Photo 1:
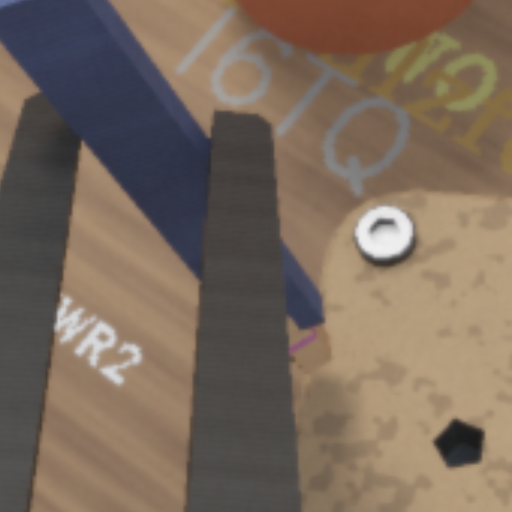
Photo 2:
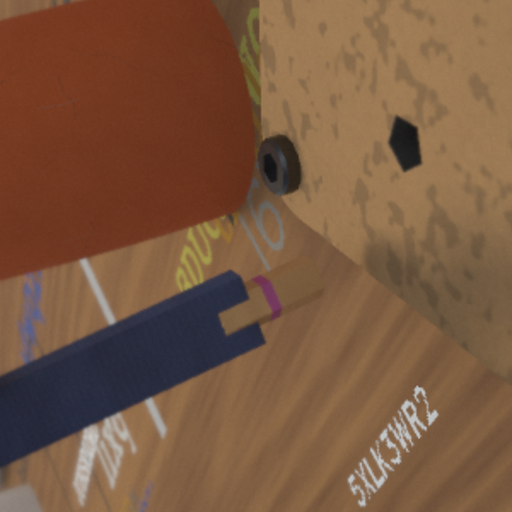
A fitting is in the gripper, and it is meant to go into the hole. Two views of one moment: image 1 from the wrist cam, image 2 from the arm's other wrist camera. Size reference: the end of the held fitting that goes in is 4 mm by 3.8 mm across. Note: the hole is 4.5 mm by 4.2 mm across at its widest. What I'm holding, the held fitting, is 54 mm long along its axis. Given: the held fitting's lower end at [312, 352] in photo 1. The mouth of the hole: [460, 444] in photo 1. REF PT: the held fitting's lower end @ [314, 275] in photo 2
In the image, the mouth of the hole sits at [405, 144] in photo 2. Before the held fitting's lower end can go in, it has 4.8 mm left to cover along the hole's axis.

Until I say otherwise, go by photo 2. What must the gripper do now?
Tilt the fitting's tail end 8 degrees up in the image and 10 degrees towards the camera, pivoting on its tip. Twist it 18 degrees clockwise, as seen from its tail end. Shift the fitting 8.1 mm up in the image and 11.3 mm towards the camera. Then push it straight in.
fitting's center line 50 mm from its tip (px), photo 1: [51, 16]
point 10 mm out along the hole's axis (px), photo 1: [449, 404]
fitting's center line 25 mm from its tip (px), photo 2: [52, 397]
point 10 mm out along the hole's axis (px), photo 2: [290, 177]
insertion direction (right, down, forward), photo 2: [0.93, -0.30, 0.23]
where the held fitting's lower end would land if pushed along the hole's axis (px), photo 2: [363, 260]
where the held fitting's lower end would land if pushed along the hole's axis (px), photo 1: [321, 372]
